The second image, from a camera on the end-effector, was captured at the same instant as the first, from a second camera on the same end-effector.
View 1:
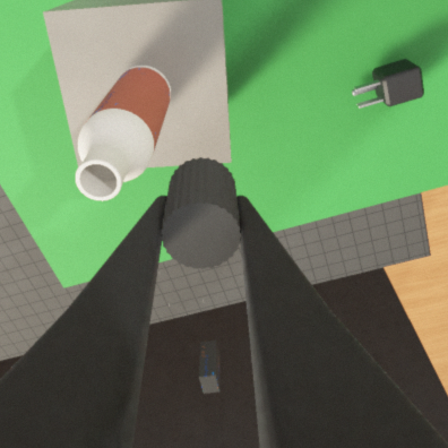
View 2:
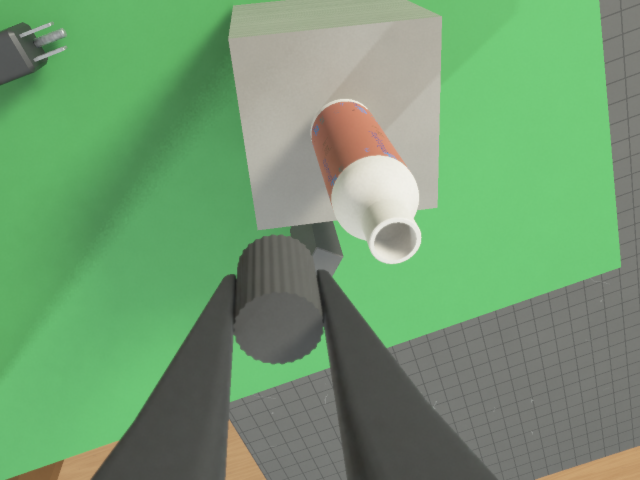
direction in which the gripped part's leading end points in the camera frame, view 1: [0.00, -0.45, 0.89]
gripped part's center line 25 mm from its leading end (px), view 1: (201, 233)
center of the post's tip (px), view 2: (395, 241)
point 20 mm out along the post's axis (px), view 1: (81, 213)
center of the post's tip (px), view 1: (98, 180)
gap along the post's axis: 7.2 mm
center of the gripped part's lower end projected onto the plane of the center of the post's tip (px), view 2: (274, 254)
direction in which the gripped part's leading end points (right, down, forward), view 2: [-0.09, -0.48, 0.87]
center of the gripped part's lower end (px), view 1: (202, 187)
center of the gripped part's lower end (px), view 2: (276, 268)
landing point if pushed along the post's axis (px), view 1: (203, 177)
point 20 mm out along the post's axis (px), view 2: (413, 280)
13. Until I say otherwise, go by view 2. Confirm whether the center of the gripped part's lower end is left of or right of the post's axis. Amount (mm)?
left, 33.3 mm
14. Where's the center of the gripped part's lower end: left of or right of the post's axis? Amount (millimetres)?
left, 33.3 mm
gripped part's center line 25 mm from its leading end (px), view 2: (278, 325)
